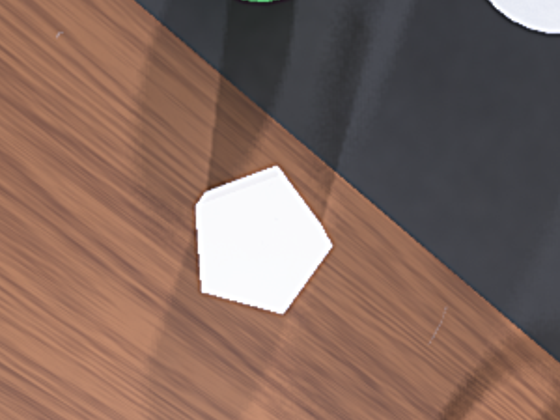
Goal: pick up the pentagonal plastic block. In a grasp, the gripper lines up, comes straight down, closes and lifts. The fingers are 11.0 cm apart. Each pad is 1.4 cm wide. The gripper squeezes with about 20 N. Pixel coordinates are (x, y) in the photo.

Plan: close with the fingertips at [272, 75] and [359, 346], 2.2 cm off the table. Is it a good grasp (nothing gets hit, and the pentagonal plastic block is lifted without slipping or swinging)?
No.
